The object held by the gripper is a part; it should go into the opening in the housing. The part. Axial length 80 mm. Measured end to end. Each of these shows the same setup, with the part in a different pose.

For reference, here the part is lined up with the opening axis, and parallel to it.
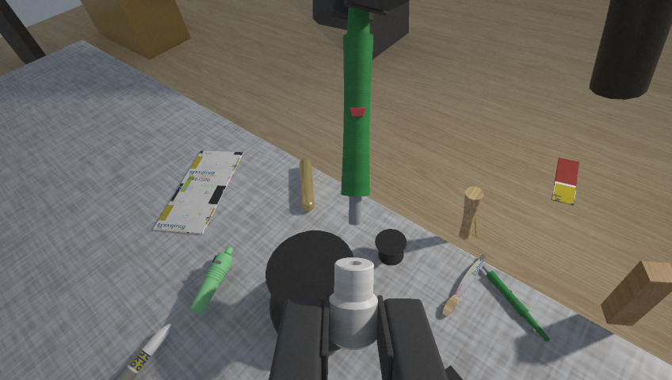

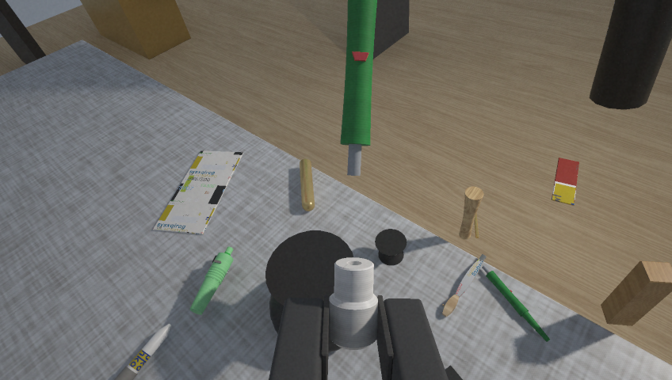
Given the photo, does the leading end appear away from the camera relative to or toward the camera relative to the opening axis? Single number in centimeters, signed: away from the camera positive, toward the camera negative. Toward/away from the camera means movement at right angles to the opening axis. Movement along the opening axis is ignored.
-0.33

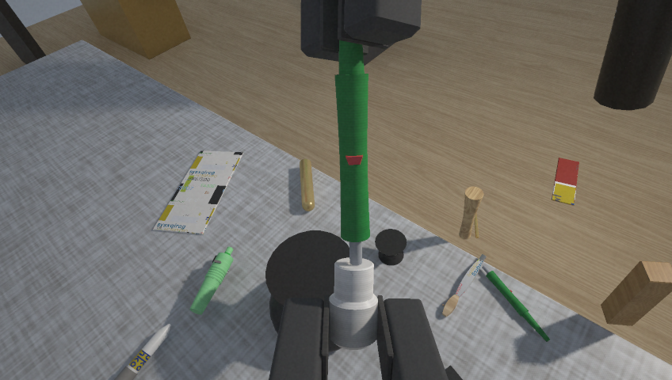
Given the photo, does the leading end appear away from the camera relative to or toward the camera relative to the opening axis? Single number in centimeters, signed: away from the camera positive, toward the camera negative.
-0.10

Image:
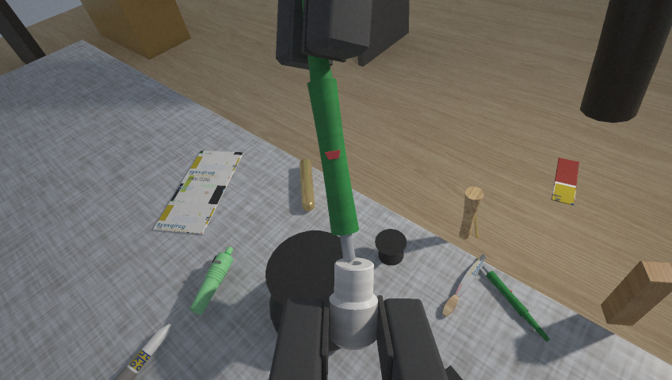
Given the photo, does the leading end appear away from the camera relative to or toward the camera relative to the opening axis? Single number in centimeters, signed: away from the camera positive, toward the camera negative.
0.21

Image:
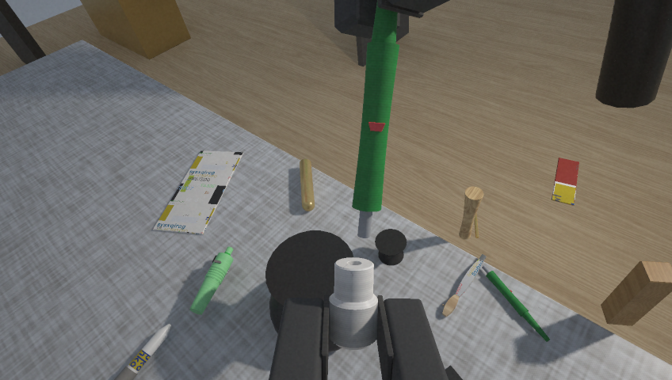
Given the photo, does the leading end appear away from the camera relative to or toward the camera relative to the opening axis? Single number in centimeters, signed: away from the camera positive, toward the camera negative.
-0.09

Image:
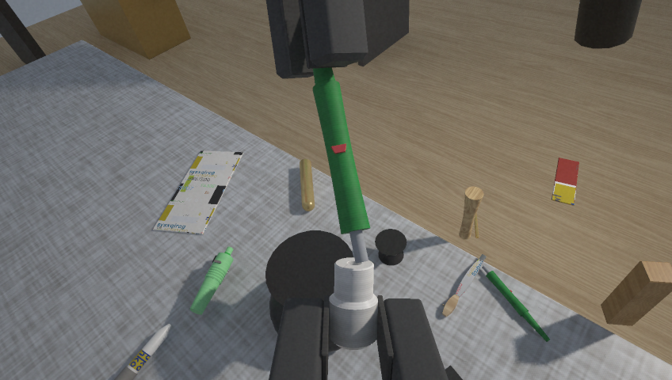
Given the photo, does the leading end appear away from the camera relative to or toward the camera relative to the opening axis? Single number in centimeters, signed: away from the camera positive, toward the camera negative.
-0.72

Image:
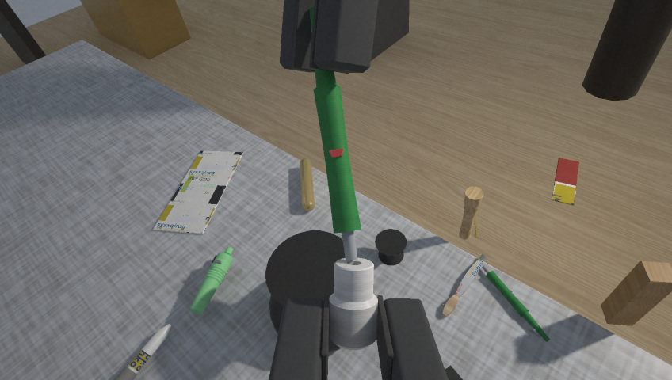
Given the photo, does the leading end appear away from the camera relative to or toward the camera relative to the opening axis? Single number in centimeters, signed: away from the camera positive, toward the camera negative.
0.08

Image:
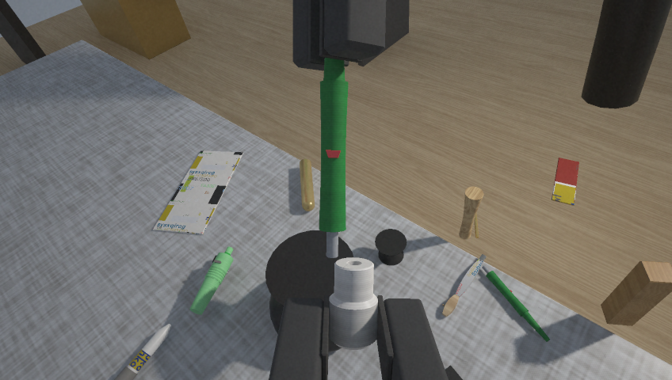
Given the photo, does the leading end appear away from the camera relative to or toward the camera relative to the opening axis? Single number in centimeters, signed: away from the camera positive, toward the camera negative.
0.58
